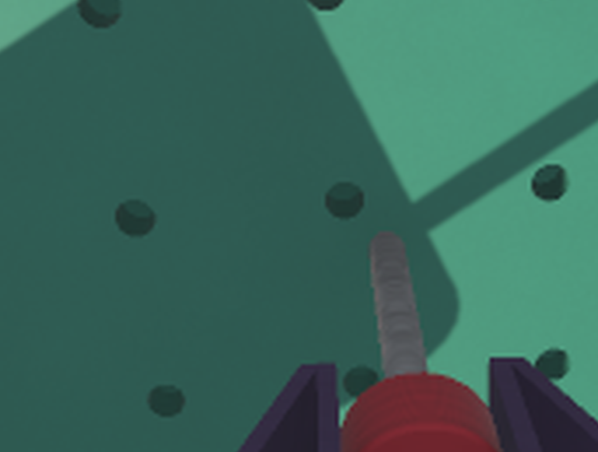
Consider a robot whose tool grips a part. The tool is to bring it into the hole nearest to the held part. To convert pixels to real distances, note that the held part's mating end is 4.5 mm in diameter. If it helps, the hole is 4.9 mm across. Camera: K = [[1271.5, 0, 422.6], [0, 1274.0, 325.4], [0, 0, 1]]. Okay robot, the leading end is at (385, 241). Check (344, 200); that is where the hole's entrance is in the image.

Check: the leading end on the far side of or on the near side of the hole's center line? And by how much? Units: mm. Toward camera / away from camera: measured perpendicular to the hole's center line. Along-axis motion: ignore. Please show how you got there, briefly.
Leading end at (385, 241), hole at (344, 200)
Gap along the axis ≈ 0.1 mm
Pushed straight in, it lands at (385, 240)
Its miss has a component of 45.0 px to the far side
Scale that way ≈ 7.43 px/mm
Offset = 45.0 / 7.43 = 6.1 mm
Final answer: far side, 6.1 mm
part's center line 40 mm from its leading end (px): (409, 395)
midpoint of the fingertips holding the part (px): (412, 411)
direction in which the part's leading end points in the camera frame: [-0.09, -0.44, 0.89]
